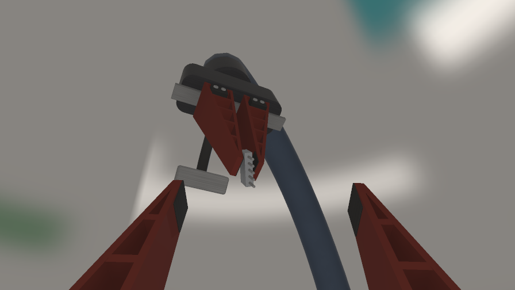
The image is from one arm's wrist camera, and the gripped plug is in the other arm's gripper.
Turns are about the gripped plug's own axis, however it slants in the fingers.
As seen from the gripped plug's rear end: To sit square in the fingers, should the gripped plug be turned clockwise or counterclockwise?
counterclockwise
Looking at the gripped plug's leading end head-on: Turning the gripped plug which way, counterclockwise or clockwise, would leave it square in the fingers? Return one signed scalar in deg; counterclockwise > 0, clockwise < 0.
-20
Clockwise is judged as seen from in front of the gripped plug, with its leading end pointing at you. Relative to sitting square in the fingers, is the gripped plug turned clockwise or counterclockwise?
counterclockwise
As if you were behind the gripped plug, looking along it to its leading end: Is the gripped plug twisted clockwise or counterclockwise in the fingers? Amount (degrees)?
clockwise, 20°
